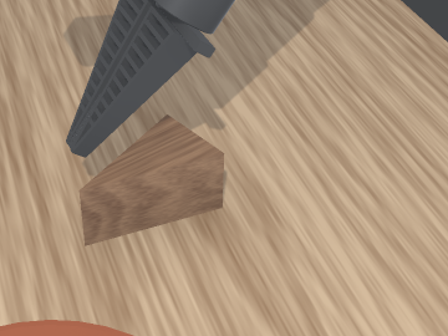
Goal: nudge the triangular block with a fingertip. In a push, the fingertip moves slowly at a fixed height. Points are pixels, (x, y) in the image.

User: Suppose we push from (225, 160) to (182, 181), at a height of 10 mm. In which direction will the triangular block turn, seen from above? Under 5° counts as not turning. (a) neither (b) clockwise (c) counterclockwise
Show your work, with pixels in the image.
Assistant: In the image, it goes mostly left.
The center of mass is at (159, 179). Projected to the push's height, it's at (159, 193).
The push's line passes through the center of mass.
Pushing left, through the center of mass, slides it with almost no turn.
Answer: a
